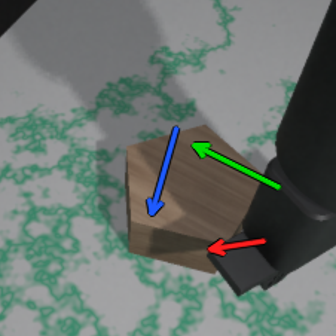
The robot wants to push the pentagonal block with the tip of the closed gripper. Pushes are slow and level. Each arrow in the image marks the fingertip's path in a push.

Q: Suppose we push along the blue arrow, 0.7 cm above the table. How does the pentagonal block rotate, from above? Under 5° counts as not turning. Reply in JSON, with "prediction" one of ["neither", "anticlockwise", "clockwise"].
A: {"prediction": "anticlockwise"}

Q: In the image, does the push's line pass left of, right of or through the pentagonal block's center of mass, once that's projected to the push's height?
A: Left of it

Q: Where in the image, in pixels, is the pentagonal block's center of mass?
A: (187, 198)

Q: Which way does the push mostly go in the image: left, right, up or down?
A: down

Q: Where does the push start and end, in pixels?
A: From (176, 128) to (151, 213)
